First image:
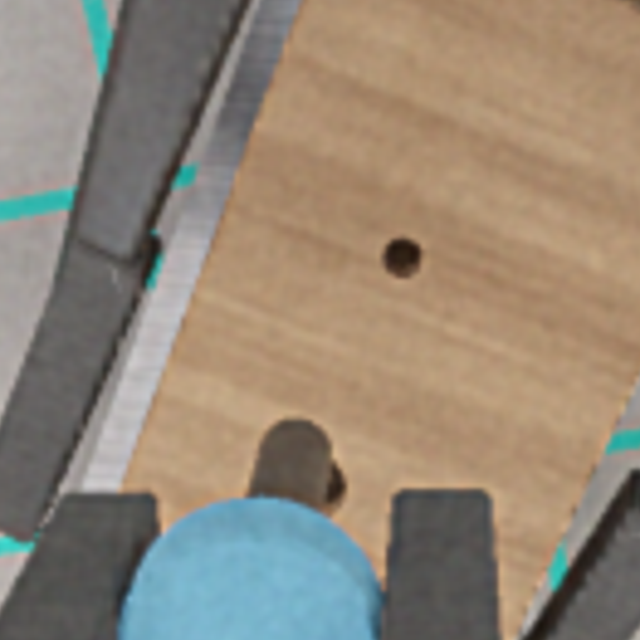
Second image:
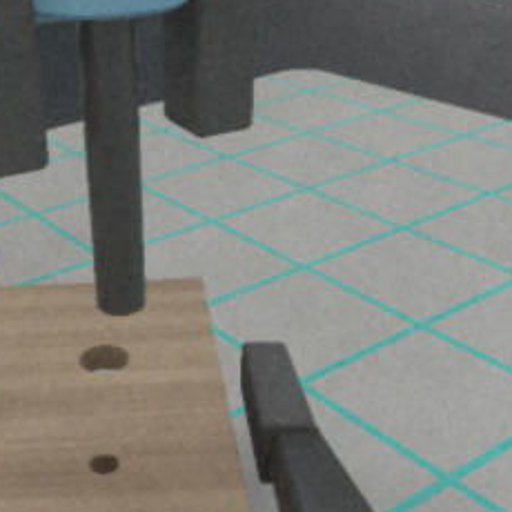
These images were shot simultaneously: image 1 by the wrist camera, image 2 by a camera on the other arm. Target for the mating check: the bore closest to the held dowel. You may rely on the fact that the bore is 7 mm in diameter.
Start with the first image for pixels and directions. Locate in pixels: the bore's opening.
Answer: [307, 487]

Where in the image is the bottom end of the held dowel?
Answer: [295, 451]

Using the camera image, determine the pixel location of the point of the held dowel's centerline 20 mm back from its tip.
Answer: [276, 538]

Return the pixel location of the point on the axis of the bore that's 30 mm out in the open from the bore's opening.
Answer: [280, 620]

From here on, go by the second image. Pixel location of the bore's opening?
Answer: [104, 358]

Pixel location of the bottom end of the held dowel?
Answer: [121, 305]

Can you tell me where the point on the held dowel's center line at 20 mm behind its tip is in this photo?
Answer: [112, 143]

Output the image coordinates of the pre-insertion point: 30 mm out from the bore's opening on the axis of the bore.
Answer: [89, 142]

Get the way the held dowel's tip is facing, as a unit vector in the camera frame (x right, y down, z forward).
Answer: [0.04, 0.82, 0.57]

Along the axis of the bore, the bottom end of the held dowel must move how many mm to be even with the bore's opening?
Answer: 12.0 mm

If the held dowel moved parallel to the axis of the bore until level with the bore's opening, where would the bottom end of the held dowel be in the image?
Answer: [125, 385]

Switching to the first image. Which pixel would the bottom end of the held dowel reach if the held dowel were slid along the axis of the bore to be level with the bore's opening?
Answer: [305, 408]

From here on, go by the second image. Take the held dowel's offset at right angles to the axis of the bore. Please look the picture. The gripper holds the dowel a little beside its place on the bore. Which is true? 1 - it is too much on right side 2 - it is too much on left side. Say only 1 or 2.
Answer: 1

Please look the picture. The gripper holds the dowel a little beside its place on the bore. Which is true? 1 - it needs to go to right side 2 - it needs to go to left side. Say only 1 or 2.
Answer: 2

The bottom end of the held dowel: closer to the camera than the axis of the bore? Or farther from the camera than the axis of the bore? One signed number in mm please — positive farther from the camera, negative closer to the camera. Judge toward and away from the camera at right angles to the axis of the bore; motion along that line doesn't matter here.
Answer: -6.8

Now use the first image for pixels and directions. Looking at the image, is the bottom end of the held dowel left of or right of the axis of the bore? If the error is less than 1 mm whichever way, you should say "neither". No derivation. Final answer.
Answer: Left

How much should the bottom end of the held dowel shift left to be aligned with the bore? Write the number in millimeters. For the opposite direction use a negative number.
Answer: -1.6

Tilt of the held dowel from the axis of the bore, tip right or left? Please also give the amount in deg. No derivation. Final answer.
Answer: 0°

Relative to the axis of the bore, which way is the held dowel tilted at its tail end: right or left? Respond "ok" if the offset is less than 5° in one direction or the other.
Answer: ok
